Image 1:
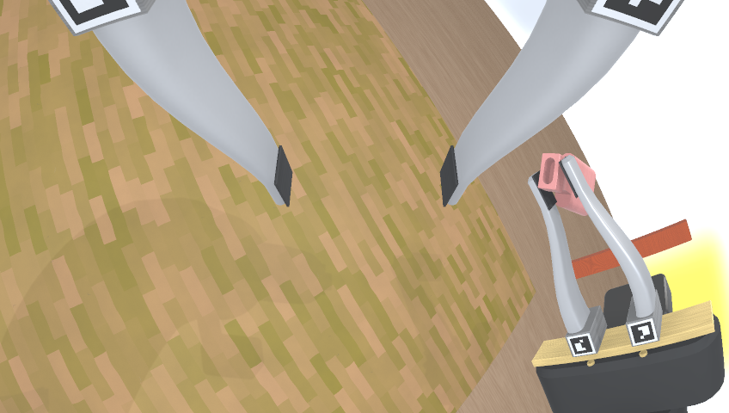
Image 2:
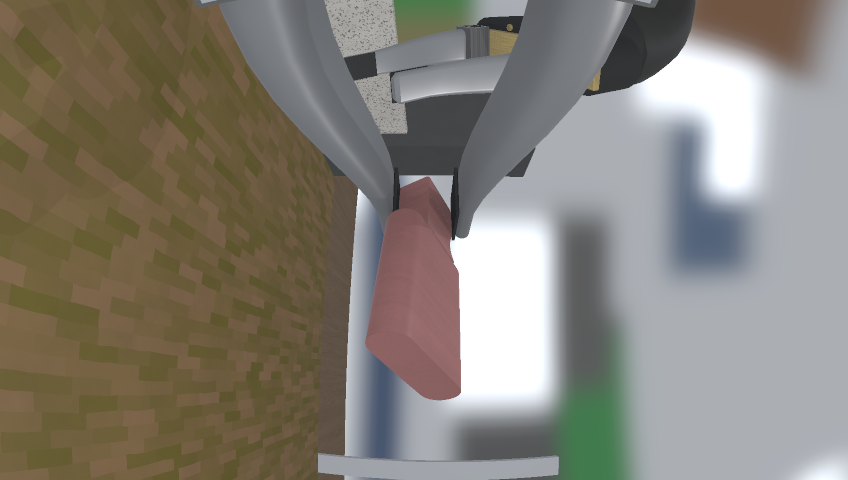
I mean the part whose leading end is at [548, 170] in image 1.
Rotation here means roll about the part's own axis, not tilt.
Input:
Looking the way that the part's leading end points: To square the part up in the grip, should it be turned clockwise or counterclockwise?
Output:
Clockwise
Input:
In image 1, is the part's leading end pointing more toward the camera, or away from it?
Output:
Toward
